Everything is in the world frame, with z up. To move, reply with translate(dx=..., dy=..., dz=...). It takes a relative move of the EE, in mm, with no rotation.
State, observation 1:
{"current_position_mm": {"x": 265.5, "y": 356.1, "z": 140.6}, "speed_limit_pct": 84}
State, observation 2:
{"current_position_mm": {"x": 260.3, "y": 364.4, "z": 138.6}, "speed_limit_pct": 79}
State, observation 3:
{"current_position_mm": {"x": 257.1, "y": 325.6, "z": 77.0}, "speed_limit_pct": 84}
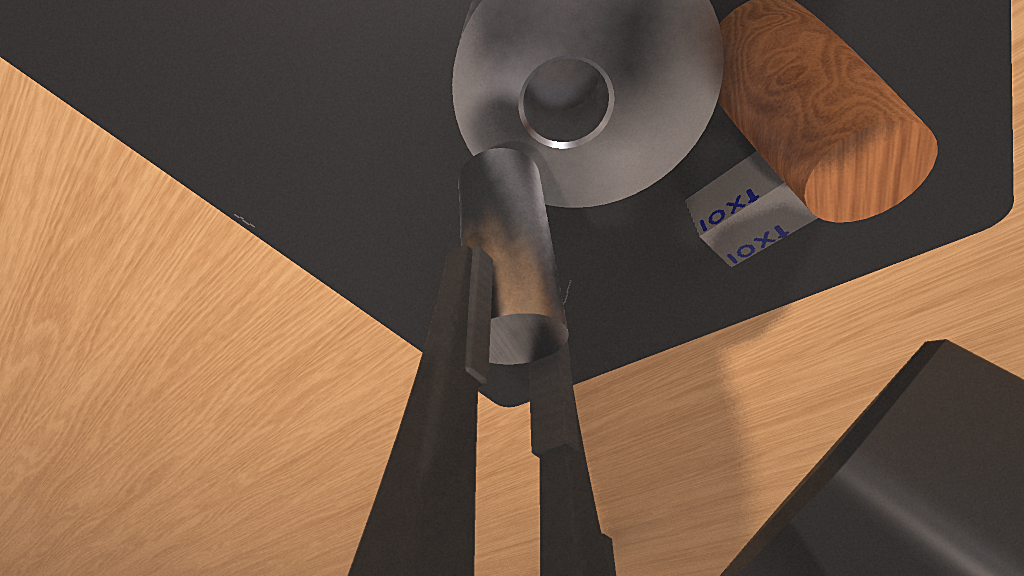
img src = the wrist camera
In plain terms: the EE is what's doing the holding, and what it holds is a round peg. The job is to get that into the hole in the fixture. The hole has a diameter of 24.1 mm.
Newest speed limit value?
84%

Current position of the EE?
{"x": 257.1, "y": 325.6, "z": 77.0}
